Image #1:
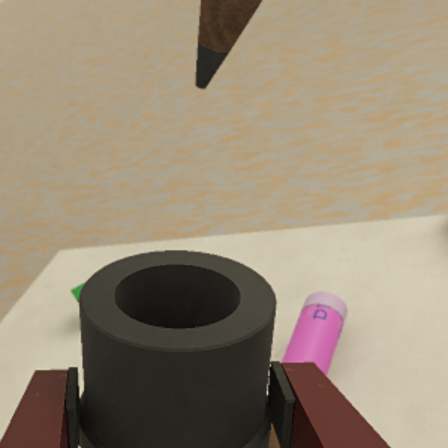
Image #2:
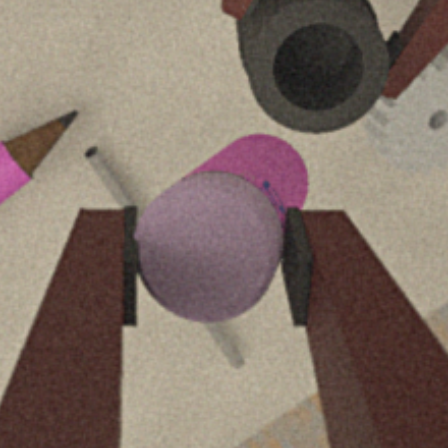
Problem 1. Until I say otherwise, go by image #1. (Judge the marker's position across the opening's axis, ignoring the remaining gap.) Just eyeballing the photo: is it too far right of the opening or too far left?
It's too far right.

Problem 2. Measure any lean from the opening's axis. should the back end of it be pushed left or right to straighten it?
left

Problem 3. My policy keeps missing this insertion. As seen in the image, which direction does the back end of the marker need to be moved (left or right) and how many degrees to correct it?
Left, 16 degrees

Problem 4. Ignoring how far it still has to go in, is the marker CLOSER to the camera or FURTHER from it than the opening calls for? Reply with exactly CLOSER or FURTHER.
FURTHER

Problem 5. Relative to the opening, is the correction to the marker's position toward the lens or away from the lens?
Toward the lens

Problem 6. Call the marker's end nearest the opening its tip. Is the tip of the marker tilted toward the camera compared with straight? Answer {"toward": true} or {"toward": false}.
{"toward": false}

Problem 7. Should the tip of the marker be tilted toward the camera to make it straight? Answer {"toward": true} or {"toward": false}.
{"toward": true}

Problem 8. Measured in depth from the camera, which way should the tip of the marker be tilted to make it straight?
Toward the camera
